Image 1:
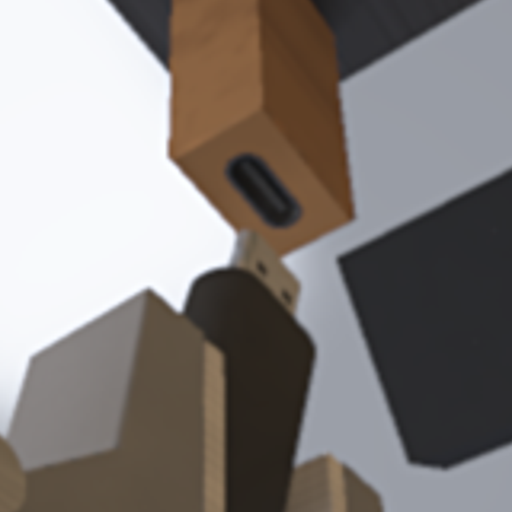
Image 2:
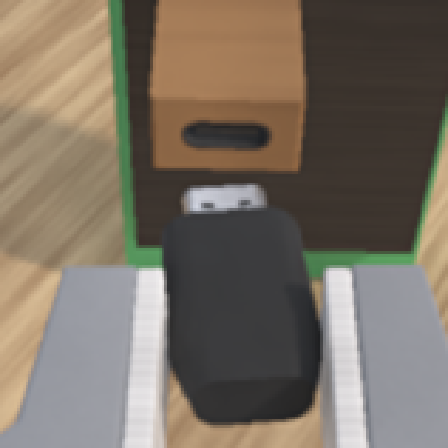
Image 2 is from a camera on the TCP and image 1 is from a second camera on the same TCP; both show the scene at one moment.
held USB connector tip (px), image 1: [269, 261]
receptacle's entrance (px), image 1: [264, 192]
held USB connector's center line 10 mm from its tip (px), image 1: [248, 344]
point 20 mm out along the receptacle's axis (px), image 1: [271, 346]
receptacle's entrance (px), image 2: [226, 135]
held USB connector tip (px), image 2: [223, 196]
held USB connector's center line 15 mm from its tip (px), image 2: [237, 287]
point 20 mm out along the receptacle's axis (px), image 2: [225, 273]
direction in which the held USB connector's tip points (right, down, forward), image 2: [-0.09, -0.64, 0.77]
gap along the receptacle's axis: 9.4 mm
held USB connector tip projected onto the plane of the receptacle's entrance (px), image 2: [224, 135]
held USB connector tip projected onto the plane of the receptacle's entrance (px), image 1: [265, 193]
